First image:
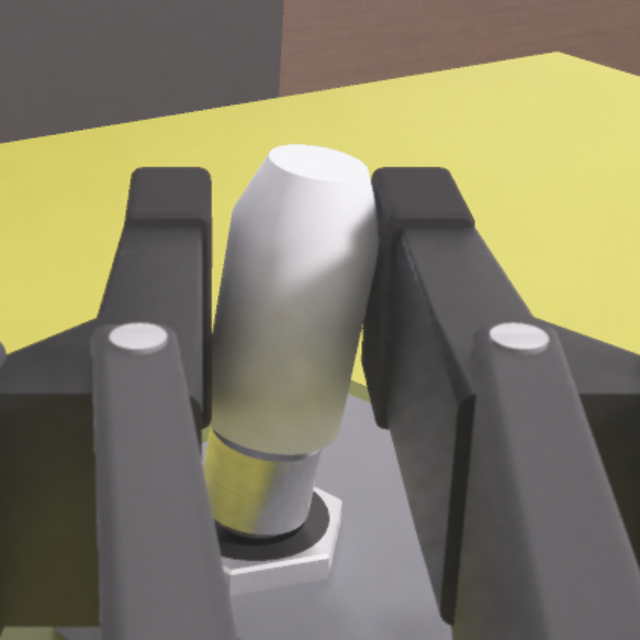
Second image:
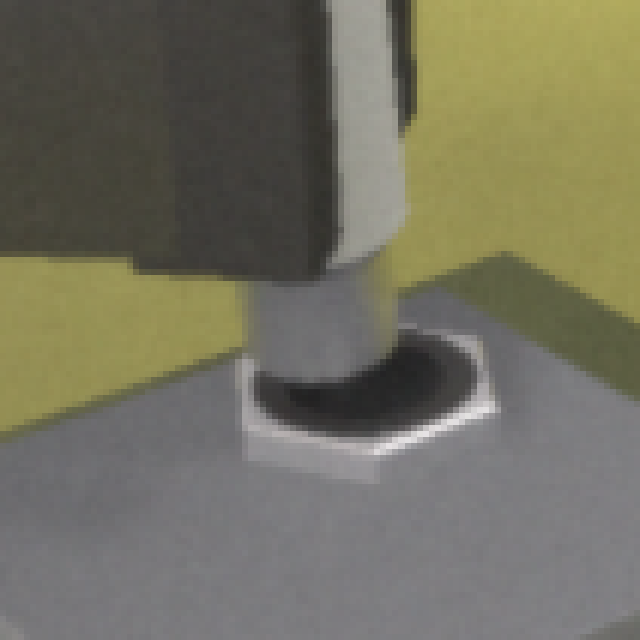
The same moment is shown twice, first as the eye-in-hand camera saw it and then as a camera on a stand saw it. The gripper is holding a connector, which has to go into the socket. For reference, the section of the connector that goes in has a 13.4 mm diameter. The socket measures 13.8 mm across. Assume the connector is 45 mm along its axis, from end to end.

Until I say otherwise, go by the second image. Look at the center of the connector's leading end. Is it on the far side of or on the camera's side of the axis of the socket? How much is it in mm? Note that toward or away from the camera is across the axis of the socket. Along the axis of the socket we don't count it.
1.0 mm to the far side
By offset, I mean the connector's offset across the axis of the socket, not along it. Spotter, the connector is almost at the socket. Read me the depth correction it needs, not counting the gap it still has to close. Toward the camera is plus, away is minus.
+1.0 mm
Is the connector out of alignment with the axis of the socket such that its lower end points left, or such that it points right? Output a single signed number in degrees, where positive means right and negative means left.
2
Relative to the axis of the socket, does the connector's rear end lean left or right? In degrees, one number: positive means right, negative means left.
-2
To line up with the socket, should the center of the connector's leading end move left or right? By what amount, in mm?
3.3 mm right
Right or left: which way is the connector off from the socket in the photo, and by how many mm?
Left, 3.3 mm
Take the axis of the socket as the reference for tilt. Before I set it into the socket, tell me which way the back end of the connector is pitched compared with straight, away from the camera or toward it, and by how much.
Toward the camera by 6°
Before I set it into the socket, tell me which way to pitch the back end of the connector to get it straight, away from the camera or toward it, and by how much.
Away from the camera by 6°
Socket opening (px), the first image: (250, 513)
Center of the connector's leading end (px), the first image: (251, 515)
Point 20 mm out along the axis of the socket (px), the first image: (257, 370)
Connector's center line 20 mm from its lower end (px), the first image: (278, 370)
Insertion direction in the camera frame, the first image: [-0.03, 0.91, 0.41]
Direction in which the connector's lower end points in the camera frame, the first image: [-0.14, 0.90, 0.41]
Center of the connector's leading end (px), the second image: (323, 355)
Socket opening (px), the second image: (364, 379)
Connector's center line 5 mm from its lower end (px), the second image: (317, 307)
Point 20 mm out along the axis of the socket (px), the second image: (351, 166)
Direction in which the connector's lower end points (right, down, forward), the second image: [0.10, 0.78, 0.62]
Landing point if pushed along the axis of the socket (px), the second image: (325, 376)
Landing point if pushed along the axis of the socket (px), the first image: (250, 529)
